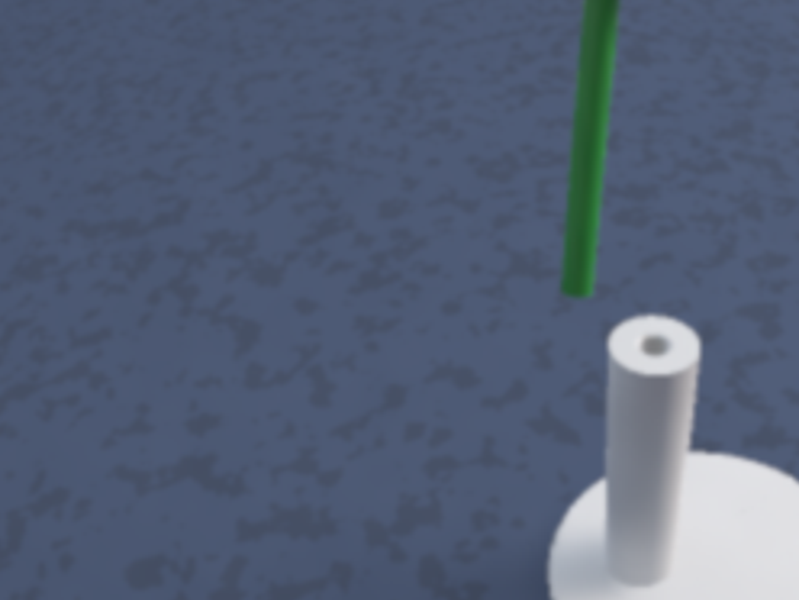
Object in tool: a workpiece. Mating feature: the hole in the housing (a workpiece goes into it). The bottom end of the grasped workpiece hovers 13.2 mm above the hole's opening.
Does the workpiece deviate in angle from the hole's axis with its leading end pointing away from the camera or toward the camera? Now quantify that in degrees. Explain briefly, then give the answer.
If it were straight, the workpiece would be seen about 53° from end-on
It's seen about 66° from end-on
Its back end leans 66 - 53 = 13° away from the camera, so its leading end points toward the camera
So: 13 deg toward
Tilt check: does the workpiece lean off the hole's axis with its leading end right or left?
Left
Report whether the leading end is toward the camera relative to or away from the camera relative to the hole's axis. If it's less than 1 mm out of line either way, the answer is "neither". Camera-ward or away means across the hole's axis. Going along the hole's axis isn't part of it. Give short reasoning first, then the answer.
Leading end at (576, 291), hole at (654, 344)
Gap along the axis ≈ 13.2 mm
Pushed straight in, it lands at (576, 358)
Its miss has a component of 16.3 px toward the camera
Scale that way ≈ 4.03 px/mm
Offset = 16.3 / 4.03 = 4.0 mm
So: Toward
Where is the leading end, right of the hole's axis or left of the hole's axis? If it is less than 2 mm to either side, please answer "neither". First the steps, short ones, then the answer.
Leading end at (576, 291), hole at (654, 344)
Gap along the axis ≈ 13.2 mm
Pushed straight in, it lands at (576, 358)
Its miss has a component of 77.4 px left
Scale that way ≈ 6.25 px/mm
Offset = 77.4 / 6.25 = 12.4 mm
So: Left
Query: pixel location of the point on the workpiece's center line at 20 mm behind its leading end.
(587, 163)
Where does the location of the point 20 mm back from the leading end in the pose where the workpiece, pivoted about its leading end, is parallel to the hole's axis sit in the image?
(577, 174)
